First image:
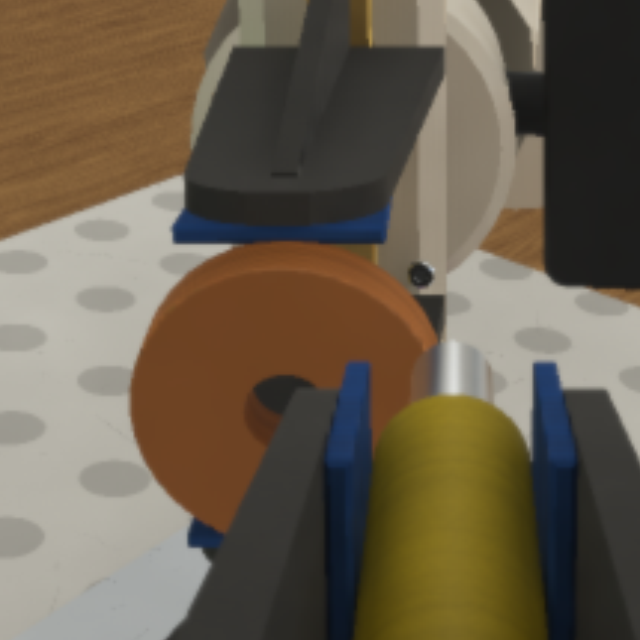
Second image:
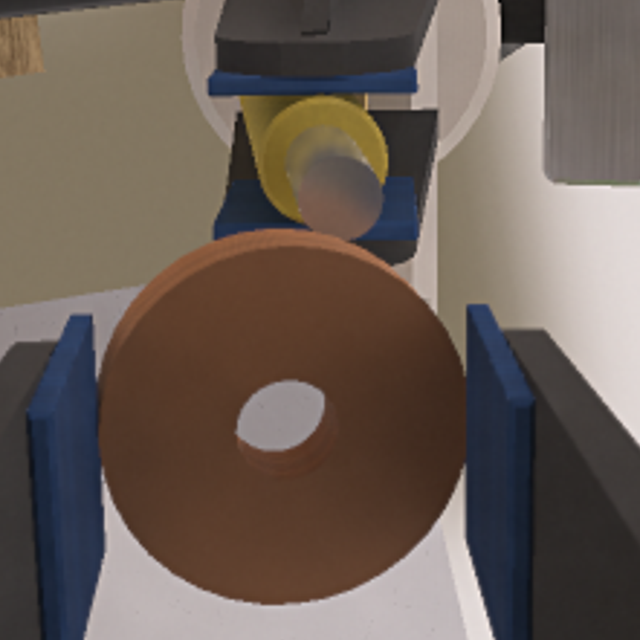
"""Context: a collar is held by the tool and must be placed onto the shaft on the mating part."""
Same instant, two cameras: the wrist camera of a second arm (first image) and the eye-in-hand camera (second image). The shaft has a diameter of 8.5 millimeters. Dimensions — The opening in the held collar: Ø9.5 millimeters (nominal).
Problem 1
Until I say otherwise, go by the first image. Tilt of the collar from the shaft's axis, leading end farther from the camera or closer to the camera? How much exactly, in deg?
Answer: 4.7 deg farther
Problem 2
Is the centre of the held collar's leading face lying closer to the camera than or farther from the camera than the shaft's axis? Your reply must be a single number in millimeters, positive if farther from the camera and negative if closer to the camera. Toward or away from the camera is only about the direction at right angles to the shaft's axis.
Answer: 10
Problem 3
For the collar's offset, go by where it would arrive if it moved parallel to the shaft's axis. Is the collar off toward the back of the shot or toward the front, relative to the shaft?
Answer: Toward the back
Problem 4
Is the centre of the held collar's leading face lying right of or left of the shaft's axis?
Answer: Left
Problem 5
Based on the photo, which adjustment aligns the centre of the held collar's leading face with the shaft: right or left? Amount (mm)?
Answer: 17 mm right
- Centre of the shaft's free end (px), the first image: (452, 379)
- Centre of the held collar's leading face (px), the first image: (286, 413)
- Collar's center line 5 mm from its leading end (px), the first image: (290, 393)
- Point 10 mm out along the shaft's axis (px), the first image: (452, 346)
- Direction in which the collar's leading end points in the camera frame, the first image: [0.00, 0.44, -0.90]
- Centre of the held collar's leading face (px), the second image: (275, 404)
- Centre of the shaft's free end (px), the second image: (340, 199)
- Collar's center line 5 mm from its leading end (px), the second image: (282, 419)
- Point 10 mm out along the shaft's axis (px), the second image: (350, 218)
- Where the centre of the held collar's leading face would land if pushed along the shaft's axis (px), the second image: (271, 378)
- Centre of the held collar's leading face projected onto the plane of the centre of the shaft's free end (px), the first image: (279, 445)
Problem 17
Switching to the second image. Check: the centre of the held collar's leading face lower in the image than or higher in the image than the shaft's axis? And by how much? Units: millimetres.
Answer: 18 mm lower
